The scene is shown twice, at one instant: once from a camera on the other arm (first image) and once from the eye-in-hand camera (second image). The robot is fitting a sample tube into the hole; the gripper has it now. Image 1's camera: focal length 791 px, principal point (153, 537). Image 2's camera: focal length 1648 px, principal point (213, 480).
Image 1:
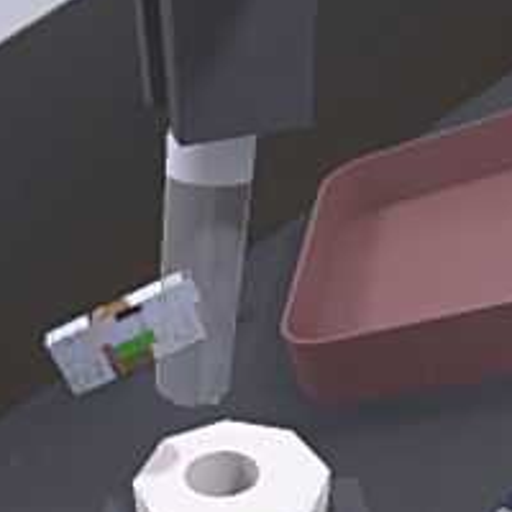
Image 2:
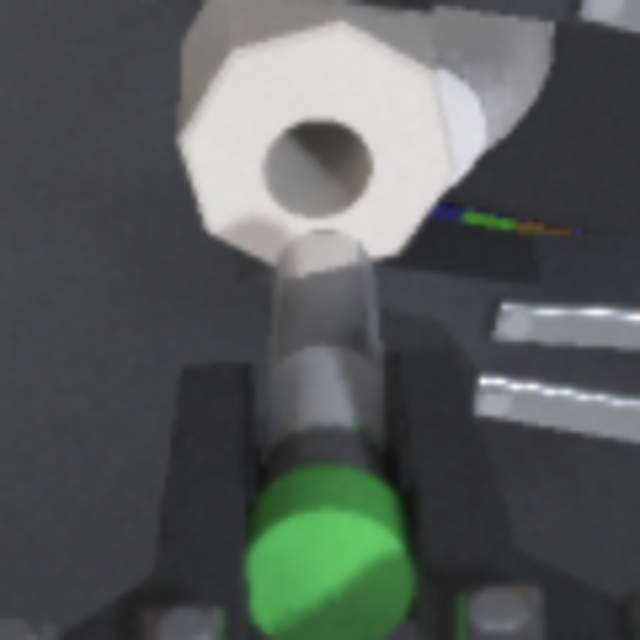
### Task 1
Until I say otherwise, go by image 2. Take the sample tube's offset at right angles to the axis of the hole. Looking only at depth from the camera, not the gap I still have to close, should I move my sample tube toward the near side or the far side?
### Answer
Toward the near side.

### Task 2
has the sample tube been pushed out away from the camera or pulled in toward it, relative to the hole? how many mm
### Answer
pushed out away from the camera, 4.8 mm

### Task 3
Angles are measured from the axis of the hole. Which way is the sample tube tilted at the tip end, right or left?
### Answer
Right

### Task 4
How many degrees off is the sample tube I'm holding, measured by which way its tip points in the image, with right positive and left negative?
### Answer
2°

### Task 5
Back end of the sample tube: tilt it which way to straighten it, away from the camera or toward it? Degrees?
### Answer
Away from the camera, 9°

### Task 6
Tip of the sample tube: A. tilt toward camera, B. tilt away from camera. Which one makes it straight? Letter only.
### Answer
A

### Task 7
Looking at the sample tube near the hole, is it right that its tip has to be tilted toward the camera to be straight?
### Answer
Yes
